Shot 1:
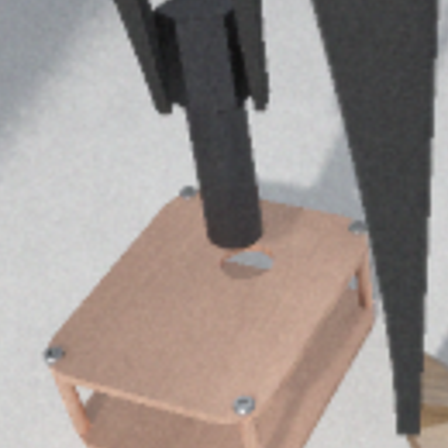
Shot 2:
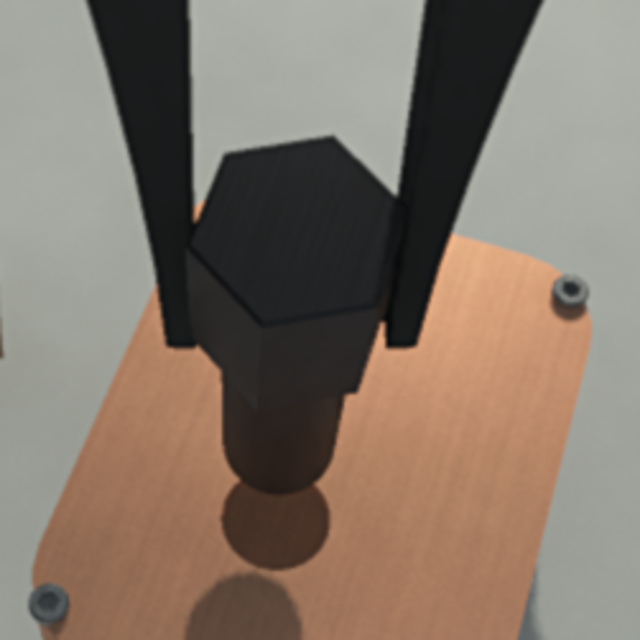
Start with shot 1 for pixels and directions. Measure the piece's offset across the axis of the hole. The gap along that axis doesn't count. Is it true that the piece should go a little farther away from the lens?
Yes

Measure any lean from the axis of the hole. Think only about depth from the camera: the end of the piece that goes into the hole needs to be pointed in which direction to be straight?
Away from the camera

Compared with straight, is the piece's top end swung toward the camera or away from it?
The top end is swung away from the camera.

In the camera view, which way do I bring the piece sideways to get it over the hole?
To the right

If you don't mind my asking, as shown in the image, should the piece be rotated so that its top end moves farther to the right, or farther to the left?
Its top end should move 2.2° farther to the left.
